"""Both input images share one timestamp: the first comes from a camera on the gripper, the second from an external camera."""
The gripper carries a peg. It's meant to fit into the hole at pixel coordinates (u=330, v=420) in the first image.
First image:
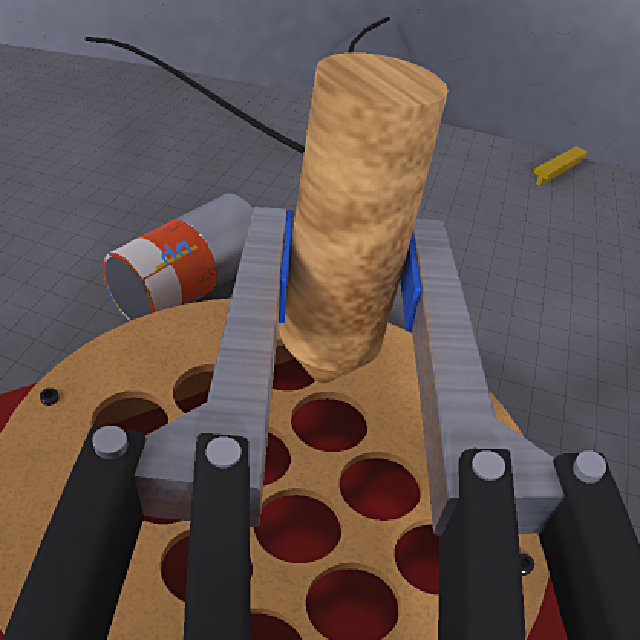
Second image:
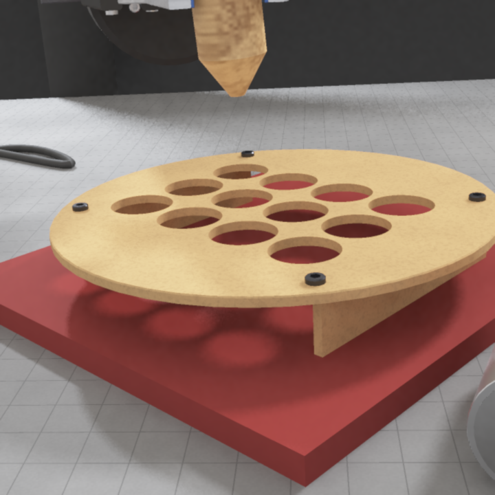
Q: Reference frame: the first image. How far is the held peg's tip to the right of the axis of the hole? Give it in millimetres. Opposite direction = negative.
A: -3.4
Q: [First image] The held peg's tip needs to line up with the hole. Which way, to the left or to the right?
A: Right
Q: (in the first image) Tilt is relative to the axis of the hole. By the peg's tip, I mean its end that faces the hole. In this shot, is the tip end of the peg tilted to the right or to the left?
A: It's tilted to the left.
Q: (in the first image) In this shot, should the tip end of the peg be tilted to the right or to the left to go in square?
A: It should be tilted to the right.
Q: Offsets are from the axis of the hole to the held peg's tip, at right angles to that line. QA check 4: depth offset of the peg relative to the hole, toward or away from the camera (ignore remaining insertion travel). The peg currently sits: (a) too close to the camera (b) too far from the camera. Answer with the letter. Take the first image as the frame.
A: a
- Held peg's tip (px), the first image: (322, 375)
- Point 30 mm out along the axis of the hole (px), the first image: (340, 348)
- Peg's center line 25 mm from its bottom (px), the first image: (339, 291)
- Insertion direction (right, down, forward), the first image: [-0.07, 0.80, 0.59]
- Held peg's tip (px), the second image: (237, 95)
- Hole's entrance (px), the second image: (243, 232)
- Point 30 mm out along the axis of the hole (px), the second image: (237, 142)
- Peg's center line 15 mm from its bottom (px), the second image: (232, 49)
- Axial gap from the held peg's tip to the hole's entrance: 40.8 mm
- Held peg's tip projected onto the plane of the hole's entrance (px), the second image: (244, 211)
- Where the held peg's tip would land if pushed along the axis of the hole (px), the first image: (310, 476)
